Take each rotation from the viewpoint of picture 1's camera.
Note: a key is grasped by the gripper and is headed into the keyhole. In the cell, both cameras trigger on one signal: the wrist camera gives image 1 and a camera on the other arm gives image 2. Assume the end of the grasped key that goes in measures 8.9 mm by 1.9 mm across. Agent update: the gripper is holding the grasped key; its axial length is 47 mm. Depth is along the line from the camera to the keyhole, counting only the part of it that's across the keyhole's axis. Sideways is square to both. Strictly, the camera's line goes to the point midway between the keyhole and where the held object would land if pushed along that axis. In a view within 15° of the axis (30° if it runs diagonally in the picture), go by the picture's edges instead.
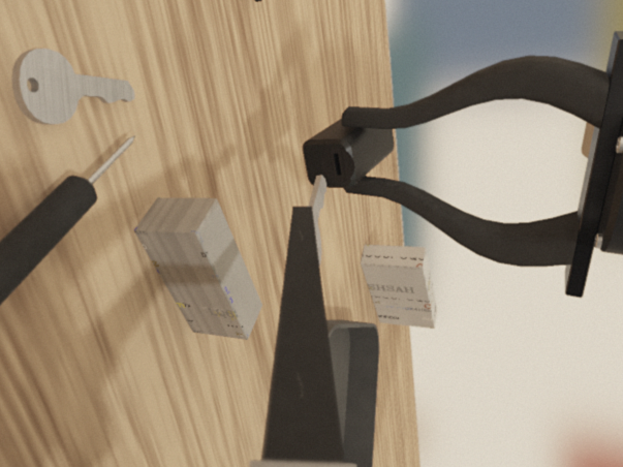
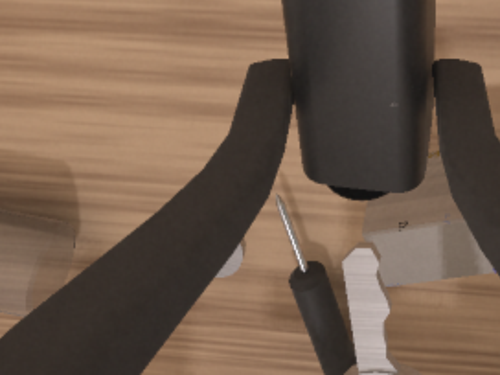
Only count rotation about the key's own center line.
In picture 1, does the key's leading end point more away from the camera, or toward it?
Away

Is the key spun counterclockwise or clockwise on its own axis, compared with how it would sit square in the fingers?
Counterclockwise
